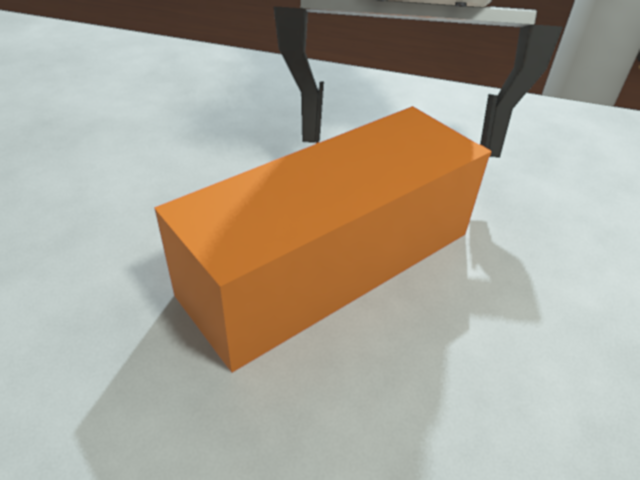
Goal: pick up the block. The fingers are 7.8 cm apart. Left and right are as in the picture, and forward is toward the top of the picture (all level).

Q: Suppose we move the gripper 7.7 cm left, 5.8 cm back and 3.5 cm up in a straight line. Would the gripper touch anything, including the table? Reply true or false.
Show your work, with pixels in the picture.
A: Path of the gripper's tip: (399, 148) to (217, 150)
Height above the table: 2.5 cm to 5.9 cm
After 2.4 cm, a finger hits the block at (455, 156).
Answer: true
